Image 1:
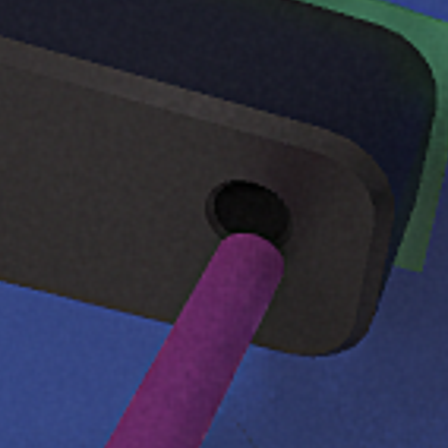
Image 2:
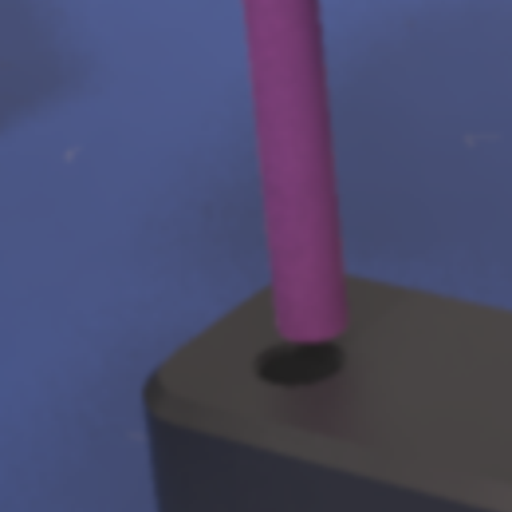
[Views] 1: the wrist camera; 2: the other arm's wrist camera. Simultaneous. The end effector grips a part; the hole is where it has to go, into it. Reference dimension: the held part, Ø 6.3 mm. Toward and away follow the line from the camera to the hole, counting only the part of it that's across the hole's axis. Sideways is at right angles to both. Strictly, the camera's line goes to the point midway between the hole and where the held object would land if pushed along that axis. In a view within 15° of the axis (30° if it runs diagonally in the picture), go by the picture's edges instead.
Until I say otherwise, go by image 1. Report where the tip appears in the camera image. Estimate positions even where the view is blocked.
(250, 261)

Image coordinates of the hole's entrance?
(249, 217)

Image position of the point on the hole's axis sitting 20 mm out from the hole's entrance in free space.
(174, 353)

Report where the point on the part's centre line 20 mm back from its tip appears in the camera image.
(177, 402)

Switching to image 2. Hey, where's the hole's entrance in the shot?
(299, 362)

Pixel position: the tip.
(313, 323)

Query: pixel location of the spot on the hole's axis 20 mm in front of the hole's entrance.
(277, 145)

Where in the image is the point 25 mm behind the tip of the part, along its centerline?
(286, 52)

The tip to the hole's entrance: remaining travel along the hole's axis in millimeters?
1.6 mm

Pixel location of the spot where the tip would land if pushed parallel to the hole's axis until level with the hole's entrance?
(314, 340)

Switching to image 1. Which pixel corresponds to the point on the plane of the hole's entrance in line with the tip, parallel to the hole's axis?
(256, 251)

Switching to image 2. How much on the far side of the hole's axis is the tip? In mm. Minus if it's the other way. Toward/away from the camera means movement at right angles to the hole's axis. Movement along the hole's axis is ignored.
3.5

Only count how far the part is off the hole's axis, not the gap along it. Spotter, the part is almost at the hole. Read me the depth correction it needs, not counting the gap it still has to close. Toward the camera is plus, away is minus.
+3.5 mm

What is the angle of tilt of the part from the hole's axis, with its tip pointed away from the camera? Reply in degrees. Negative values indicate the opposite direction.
0

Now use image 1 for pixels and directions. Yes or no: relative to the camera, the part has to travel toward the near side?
Yes

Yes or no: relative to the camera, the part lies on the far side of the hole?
Yes
